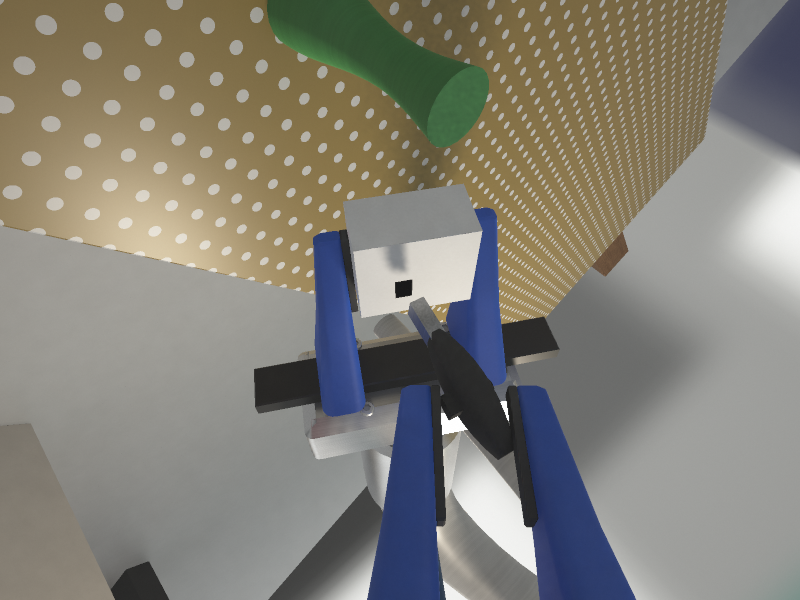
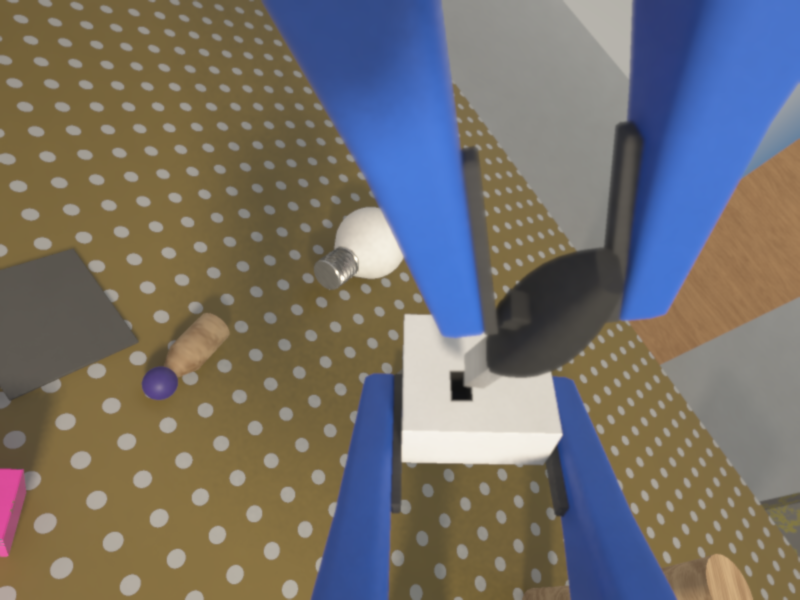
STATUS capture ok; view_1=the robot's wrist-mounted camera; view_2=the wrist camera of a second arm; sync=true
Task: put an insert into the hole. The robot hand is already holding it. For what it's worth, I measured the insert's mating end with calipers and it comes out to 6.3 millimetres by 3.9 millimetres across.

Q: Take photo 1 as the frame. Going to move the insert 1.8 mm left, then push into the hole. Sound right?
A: No. Tilt the insert's back end 15.4° left and 12.9° toward the camera, pivoting on its leading end. Then make that move, and push it straight in.

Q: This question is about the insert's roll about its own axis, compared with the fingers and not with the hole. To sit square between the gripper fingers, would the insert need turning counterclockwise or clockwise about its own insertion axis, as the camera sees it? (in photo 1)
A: Counterclockwise

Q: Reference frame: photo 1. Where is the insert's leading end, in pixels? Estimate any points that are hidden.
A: (415, 305)

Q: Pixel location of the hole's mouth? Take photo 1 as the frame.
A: (403, 289)

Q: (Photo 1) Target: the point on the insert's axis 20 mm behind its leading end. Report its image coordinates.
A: (457, 374)

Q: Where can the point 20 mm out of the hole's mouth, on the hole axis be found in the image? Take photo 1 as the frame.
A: (421, 357)

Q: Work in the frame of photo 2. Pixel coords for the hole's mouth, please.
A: (461, 385)

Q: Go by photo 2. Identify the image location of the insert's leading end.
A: (473, 371)

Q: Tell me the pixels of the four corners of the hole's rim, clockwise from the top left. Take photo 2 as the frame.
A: (450, 370), (470, 371), (472, 401), (451, 400)

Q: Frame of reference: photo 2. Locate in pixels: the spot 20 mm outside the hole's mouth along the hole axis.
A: (472, 329)

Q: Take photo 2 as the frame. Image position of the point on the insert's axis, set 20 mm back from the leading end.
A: (526, 332)

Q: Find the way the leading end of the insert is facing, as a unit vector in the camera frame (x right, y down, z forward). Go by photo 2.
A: [-0.30, 0.43, 0.85]

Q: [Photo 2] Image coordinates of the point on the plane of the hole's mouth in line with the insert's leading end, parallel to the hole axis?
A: (469, 385)

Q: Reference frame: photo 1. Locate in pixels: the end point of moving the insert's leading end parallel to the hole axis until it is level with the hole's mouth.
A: (410, 287)

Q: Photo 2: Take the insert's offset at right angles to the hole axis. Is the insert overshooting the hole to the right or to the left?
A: right

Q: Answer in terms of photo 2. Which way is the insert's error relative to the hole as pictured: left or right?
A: Right

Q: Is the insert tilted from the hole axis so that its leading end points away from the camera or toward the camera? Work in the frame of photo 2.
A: away

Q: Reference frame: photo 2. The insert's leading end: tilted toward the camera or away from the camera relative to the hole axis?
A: away
